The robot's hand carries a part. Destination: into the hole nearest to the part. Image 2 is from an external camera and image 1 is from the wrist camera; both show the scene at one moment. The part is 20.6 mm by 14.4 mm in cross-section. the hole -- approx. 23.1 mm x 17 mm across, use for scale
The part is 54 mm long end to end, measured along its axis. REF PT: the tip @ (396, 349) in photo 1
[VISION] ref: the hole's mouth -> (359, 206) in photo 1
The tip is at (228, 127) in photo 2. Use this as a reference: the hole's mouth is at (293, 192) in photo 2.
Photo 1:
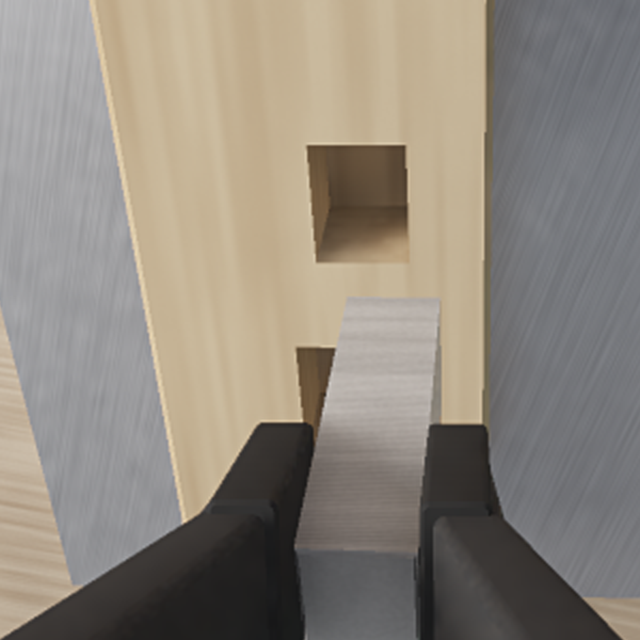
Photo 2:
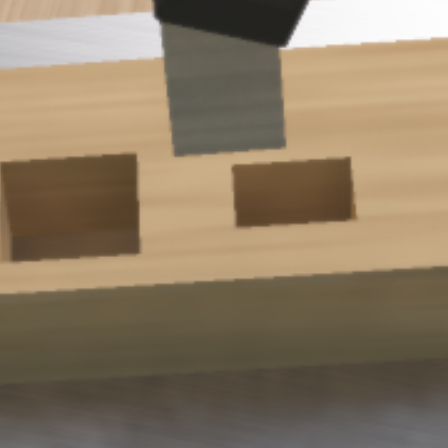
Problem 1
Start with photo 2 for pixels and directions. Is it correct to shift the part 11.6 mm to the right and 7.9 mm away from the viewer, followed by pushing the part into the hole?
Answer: Yes. It's already straight, so go ahead.
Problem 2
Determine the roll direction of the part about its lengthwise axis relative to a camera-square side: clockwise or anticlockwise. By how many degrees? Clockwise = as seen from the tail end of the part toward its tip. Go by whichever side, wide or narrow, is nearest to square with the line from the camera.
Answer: Clockwise, 1°
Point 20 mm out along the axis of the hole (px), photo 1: (348, 264)
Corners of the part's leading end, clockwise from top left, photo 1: (350, 297), (437, 298), (438, 398), (357, 397)
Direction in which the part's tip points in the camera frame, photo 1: [0.08, -0.54, 0.84]
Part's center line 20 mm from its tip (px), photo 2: (221, 47)
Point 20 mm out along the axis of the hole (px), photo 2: (290, 119)
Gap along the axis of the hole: 26.7 mm
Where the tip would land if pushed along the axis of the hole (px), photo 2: (234, 225)
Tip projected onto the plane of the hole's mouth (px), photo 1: (405, 264)
